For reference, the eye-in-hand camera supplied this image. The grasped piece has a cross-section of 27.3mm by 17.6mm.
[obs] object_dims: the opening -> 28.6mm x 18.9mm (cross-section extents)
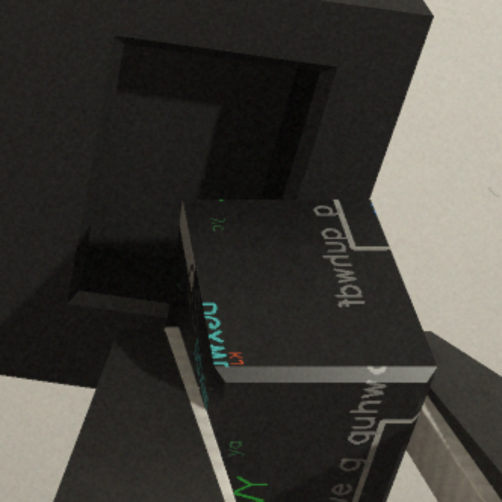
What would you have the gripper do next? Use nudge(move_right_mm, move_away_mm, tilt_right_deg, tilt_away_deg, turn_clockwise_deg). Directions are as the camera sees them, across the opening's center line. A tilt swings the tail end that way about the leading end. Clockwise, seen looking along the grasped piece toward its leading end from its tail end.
nudge(-4.7, -10.6, -3, -9, 6)
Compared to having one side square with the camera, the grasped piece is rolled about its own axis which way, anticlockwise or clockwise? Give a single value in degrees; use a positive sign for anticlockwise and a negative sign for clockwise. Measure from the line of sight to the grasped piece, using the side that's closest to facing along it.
-18
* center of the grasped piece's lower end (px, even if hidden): (253, 301)
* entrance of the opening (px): (191, 195)
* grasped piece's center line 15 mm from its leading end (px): (279, 409)
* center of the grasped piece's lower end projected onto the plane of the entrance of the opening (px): (248, 274)
